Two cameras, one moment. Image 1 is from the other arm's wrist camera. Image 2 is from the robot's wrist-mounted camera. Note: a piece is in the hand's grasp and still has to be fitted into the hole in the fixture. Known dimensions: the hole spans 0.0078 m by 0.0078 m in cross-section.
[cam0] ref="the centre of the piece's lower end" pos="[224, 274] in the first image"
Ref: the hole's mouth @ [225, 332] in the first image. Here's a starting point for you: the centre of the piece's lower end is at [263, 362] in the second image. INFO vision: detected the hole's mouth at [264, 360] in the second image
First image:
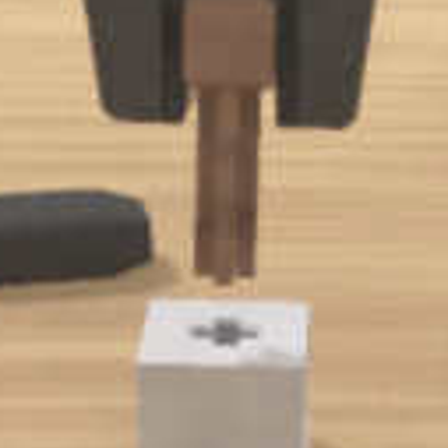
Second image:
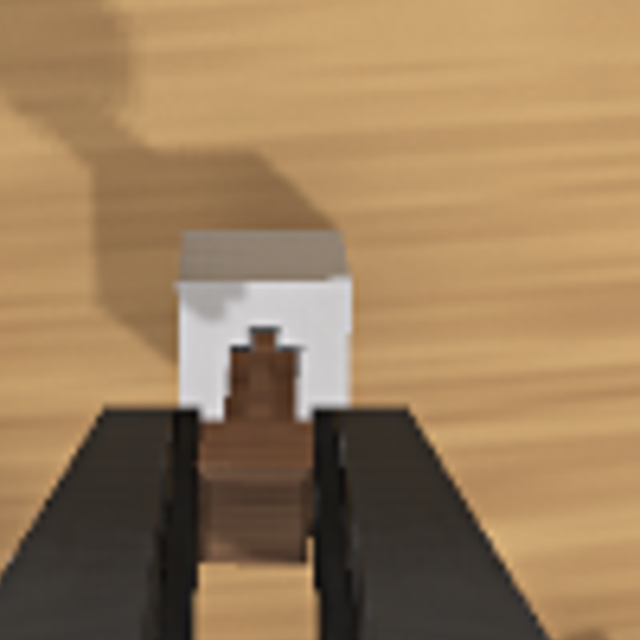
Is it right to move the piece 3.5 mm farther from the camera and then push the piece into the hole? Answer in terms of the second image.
Not yet. Swing the piece's rear end 2 degrees right, pivoting on its leading end. Then make that move, and slide it straight in.
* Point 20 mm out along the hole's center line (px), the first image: [223, 172]
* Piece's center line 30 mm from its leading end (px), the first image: [231, 23]
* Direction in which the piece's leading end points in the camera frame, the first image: [-0.08, 0.90, 0.44]
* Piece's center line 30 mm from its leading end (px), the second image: [256, 495]
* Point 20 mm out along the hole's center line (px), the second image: [267, 437]
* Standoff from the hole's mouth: 8.8 mm
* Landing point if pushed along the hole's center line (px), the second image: [262, 331]
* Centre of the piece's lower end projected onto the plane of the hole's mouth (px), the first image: [225, 343]
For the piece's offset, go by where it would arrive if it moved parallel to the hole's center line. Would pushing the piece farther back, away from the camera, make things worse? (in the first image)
No
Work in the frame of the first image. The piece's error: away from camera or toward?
Toward the camera.
